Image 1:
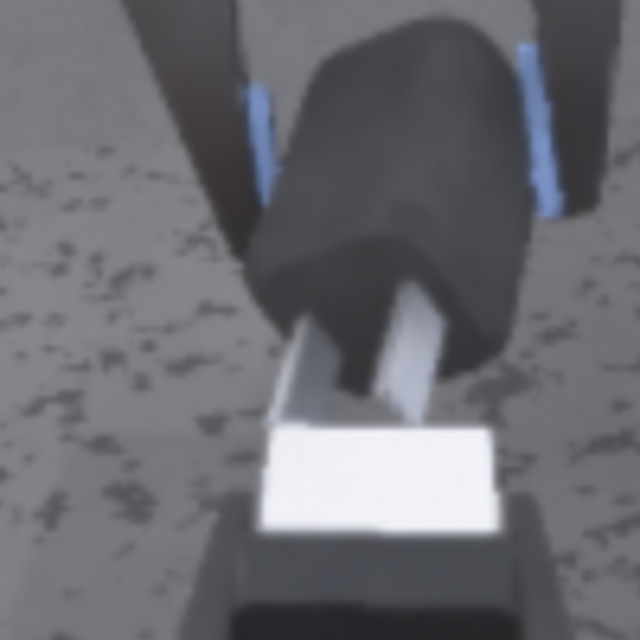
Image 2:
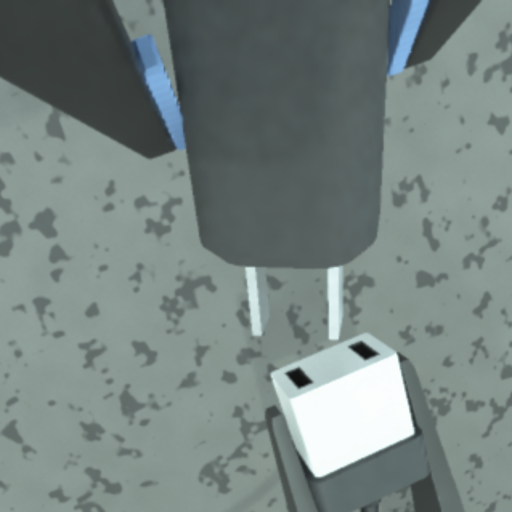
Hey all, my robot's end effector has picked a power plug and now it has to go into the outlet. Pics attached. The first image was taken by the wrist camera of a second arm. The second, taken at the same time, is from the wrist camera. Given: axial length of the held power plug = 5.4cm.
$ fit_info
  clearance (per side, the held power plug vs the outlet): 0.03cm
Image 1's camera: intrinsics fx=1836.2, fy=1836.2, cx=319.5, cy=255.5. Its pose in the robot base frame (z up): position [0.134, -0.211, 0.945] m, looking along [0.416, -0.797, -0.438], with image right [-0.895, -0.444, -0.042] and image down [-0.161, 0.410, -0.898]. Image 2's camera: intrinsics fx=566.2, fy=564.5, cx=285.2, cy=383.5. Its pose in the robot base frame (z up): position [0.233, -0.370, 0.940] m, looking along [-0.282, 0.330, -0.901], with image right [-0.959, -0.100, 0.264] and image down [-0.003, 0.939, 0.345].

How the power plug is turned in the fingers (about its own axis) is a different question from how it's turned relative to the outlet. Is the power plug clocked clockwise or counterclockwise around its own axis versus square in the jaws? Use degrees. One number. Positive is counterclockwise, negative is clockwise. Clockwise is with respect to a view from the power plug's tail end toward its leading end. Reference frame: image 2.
-22
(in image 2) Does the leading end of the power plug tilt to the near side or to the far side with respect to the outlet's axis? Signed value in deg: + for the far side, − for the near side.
+9
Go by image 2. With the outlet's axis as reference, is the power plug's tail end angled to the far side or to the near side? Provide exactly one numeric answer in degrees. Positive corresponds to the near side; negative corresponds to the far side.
+9
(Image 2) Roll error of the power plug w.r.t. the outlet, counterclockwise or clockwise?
clockwise
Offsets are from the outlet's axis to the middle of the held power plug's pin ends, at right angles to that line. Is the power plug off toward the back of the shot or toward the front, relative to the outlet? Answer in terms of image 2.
Toward the front
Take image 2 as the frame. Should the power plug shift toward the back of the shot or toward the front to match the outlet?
Toward the back
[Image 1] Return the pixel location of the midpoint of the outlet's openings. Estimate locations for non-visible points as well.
(380,482)
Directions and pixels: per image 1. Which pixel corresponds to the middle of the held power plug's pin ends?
(341,428)
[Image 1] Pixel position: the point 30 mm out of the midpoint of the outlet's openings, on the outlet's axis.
(384,317)
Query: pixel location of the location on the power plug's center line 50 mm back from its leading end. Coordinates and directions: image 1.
(425,123)
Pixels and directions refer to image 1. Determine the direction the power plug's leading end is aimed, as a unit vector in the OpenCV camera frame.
[-0.21, 0.65, -0.73]
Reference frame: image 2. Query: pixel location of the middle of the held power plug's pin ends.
(298,329)
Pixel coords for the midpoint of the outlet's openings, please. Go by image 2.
(331,363)
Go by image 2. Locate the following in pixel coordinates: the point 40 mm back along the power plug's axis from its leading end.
(284,58)
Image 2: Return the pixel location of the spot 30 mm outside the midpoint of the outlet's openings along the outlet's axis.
(283,195)
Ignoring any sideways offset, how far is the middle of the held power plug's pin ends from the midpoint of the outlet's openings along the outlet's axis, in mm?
8.6 mm
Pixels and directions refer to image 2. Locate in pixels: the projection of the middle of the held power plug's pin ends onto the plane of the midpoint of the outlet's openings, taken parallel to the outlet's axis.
(311,372)
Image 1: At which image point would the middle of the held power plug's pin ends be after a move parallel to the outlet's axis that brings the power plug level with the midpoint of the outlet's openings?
(338,481)
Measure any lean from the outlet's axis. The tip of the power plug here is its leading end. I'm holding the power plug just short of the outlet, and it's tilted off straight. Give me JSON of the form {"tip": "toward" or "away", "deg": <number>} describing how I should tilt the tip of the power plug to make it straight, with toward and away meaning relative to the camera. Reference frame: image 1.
{"tip": "toward", "deg": 12}
